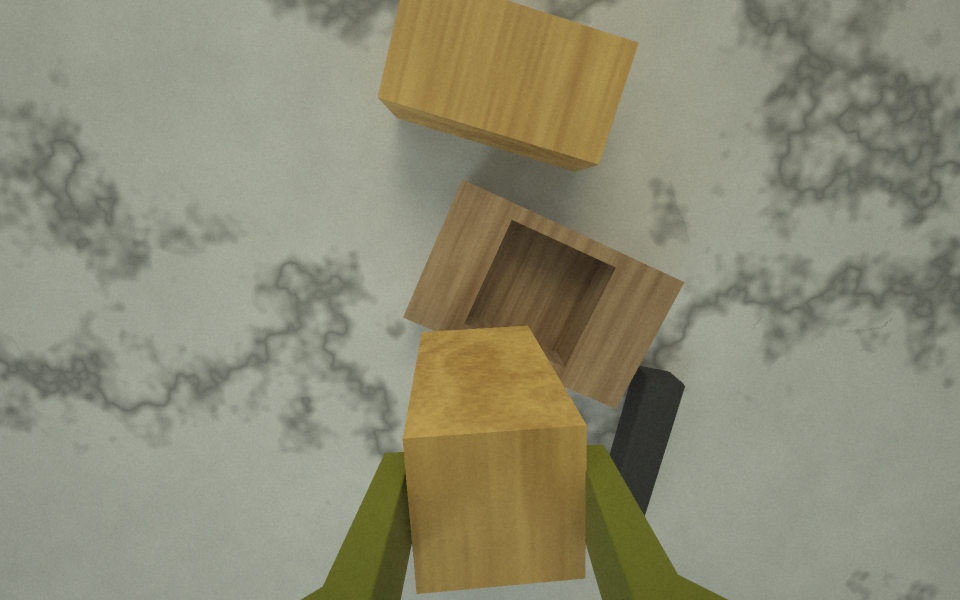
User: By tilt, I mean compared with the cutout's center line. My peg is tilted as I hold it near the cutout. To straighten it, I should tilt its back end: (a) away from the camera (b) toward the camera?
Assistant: b

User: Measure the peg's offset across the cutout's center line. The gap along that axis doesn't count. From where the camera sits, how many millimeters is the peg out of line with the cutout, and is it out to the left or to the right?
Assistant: 27.4 mm, to the left

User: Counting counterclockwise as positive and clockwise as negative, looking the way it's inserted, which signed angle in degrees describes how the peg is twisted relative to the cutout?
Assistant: 27°

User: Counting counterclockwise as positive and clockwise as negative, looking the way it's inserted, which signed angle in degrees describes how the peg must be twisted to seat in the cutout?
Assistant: -27°

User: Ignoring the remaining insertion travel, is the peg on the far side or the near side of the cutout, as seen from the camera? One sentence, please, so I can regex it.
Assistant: It is on the far side.

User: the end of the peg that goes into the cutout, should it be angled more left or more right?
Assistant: right
